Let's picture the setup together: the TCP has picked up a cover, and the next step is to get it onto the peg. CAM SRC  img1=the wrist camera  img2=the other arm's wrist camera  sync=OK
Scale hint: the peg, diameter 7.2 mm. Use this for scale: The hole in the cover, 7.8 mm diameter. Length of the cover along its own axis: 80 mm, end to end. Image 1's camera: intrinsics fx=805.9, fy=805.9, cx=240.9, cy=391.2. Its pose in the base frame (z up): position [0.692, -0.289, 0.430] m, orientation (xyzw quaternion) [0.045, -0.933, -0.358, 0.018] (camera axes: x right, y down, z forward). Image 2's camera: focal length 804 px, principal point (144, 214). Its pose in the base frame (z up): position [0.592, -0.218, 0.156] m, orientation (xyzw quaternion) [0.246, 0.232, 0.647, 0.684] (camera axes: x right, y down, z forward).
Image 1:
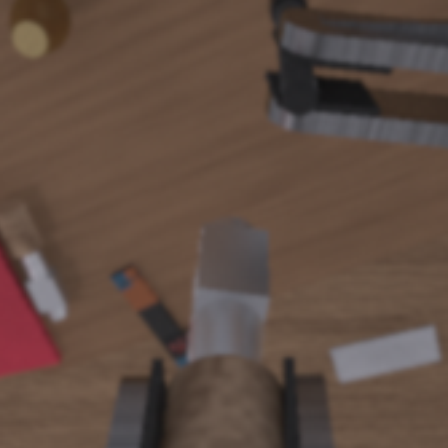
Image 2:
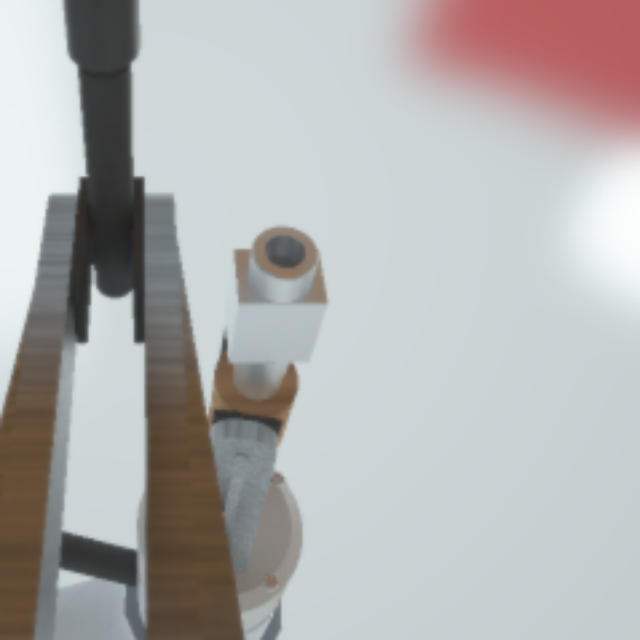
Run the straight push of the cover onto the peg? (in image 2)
Not yet. Move the cover 31 mm left and 13 mm to the near side. Then push it straight on.
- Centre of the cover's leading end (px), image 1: (229, 241)
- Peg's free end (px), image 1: (300, 101)
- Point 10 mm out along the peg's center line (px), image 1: (302, 123)
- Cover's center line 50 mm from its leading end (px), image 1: (225, 396)
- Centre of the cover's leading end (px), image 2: (285, 251)
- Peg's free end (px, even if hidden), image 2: (115, 286)
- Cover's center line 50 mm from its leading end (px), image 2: (256, 376)
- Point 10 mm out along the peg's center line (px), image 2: (117, 315)
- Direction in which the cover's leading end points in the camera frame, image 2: [0.00, -0.63, -0.78]
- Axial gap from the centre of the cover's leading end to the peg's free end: 2 mm
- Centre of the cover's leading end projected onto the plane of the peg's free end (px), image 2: (286, 246)
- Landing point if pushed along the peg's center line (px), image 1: (230, 237)

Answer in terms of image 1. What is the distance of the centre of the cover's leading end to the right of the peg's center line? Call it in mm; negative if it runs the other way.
-15

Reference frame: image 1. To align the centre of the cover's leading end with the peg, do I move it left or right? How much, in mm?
Right, 15 mm
